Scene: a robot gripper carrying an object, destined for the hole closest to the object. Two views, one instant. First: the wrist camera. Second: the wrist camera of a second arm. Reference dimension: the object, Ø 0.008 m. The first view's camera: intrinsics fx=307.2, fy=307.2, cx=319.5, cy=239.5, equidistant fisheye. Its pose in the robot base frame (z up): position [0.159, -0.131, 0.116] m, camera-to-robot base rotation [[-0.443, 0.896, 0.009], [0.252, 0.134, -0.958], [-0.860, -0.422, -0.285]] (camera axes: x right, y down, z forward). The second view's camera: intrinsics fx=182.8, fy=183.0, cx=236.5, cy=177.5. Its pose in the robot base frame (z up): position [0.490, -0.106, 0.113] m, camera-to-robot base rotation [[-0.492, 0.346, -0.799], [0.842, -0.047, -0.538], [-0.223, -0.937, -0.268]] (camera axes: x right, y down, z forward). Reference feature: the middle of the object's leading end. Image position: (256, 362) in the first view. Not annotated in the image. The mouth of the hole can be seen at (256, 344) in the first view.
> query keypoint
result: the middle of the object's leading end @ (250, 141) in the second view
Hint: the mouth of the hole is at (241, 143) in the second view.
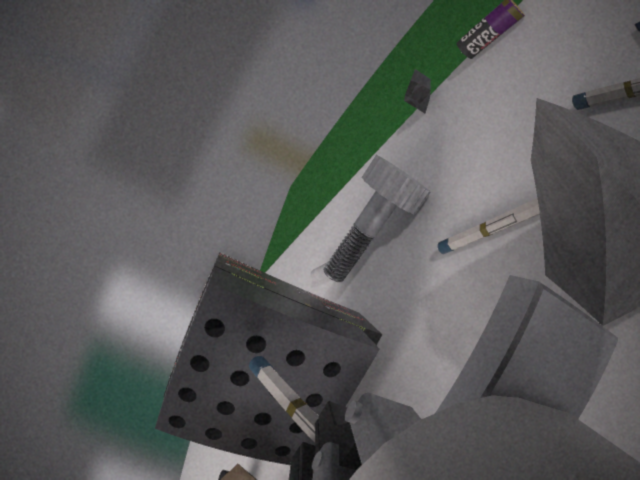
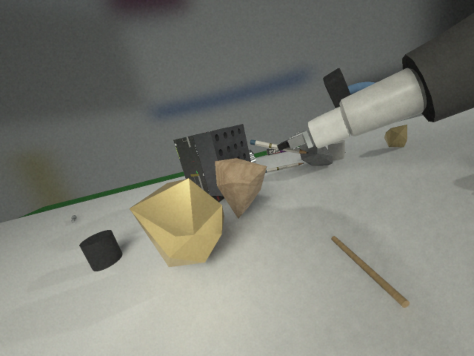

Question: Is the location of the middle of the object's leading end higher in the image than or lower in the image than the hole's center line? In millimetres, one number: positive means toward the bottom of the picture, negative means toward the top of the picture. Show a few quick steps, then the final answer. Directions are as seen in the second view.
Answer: Leading end at (250, 141), hole at (241, 143)
Gap along the axis ≈ 17.2 mm
Pushed straight in, it lands at (241, 143)
Its miss has a component of 0.4 px toward the top of the picture
Scale that way ≈ 0.6 px/mm
Offset = 0.4 / 0.6 = 0.7 mm
Answer: -0.7
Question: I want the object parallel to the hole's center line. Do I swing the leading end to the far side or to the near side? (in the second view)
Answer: far side
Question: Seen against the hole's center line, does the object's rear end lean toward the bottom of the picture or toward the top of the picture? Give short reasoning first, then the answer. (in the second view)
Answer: Leading end at (250, 141)
50 mm back along its center line: (280, 147)
If it were straight, that would be at (280, 136)
The difference has a component of 11.0 px toward the bottom of the picture
At about 0.66 px/mm, that's 11.0 / 0.66 = 16.7 mm
Its rear end leans asin(16.7 / 50) = 20° that way, so its leading end points toward the top of the picture
Answer: down
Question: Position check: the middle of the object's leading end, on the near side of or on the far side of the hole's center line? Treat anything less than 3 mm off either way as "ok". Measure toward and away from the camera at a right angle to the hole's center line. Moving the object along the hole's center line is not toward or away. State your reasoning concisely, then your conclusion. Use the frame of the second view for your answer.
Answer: The second view: leading end at (250, 141), hole at (241, 143)
The first view: leading end at (256, 362), hole at (256, 344)
Let g be the gap along the axis, d the offset away from the second view's camera, and s the offset downward in the second view
s ≈ -0.7 mm
In the second view it looks 14.7 mm out along the axis: 0.87 g + 0.5 d = 14.7
In the first view it looks 7.9 mm out along the axis: 0.46 g - 0.72 d + 0.53 s = 7.9
Solving: g = 17.2 mm, d = -0.5 mm
Answer: ok
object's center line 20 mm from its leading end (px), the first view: (279, 388)
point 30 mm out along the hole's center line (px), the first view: (261, 378)
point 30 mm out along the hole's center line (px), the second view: (257, 141)
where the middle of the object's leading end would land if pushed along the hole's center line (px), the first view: (254, 344)
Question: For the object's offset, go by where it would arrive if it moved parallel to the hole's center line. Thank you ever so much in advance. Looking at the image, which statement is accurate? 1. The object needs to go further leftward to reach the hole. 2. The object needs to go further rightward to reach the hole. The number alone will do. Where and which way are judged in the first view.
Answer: 2
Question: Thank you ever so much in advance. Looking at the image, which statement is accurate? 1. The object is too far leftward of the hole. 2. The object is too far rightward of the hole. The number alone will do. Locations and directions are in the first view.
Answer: 1
